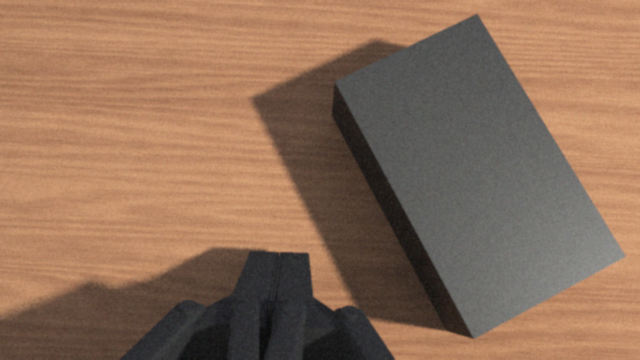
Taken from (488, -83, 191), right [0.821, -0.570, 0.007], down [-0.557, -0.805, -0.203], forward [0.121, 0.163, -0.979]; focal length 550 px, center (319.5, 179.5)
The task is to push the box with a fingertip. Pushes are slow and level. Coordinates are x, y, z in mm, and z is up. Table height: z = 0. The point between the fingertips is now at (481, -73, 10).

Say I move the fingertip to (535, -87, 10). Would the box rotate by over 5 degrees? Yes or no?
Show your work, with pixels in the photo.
The push goes from (279, 279) to (440, 218).
In the photo, it goes mostly right.
The center of mass is at (461, 177). Projected to the push's height, it's at (456, 181).
The push's line passes below the center of mass.
Pushing right, below the center of mass, turns it counterclockwise.
Answer: Yes

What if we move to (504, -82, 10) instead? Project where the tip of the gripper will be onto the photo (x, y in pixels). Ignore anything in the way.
(354, 263)

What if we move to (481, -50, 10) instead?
(241, 223)

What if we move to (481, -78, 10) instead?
(288, 292)
